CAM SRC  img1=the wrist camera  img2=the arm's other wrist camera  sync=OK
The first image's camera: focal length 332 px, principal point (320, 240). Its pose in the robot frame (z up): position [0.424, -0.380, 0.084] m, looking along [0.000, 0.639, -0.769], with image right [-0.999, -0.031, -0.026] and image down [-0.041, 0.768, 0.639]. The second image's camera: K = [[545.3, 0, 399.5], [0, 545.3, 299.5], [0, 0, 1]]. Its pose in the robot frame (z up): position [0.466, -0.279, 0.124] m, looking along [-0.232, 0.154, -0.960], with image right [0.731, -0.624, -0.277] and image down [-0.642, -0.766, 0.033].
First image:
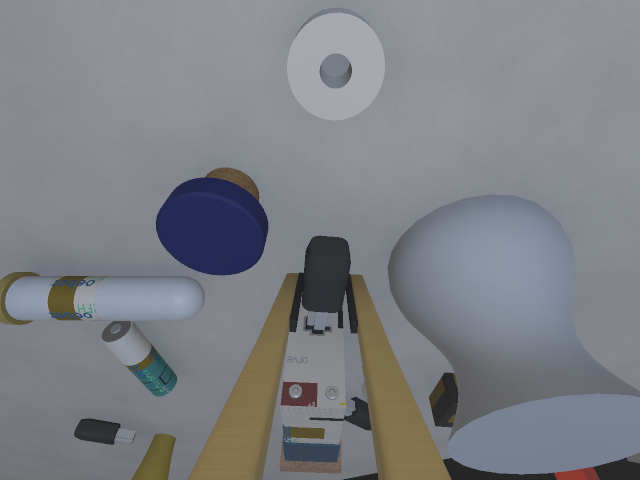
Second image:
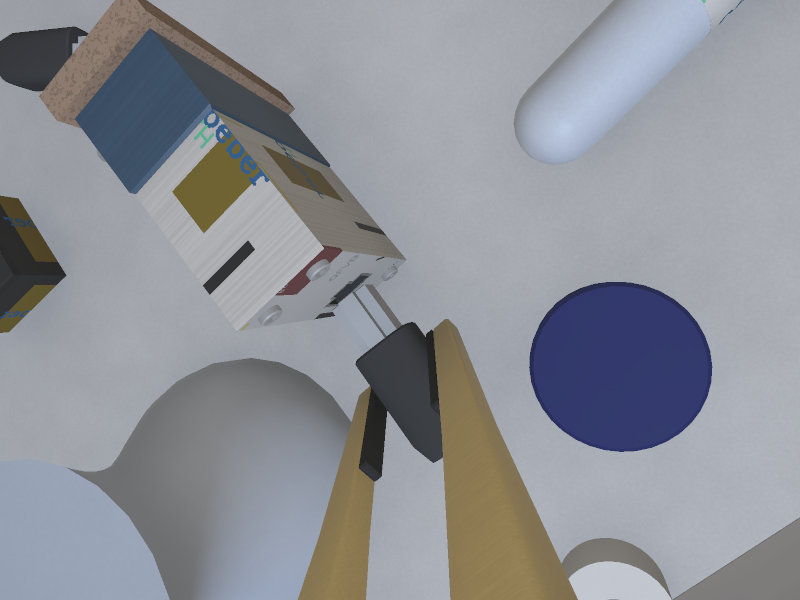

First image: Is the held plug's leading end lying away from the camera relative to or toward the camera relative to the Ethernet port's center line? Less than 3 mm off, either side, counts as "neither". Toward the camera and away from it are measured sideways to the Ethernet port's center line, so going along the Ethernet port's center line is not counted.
neither

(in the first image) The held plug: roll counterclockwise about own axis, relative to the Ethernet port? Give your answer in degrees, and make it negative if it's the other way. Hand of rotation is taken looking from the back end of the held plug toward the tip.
0
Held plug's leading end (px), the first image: (319, 320)
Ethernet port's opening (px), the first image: (317, 323)
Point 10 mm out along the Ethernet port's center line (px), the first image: (318, 310)
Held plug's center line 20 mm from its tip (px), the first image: (323, 292)
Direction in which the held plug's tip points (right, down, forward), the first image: [-0.08, 0.77, 0.64]
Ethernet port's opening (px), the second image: (348, 290)
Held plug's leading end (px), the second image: (351, 296)
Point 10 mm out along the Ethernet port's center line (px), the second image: (371, 318)
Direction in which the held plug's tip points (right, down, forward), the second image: [-0.59, -0.80, 0.14]
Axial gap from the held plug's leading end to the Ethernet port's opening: 1.8 mm
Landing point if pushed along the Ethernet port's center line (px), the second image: (347, 291)
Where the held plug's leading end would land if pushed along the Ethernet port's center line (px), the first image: (319, 322)

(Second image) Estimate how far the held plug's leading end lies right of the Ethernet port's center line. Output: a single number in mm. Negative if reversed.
-0.5
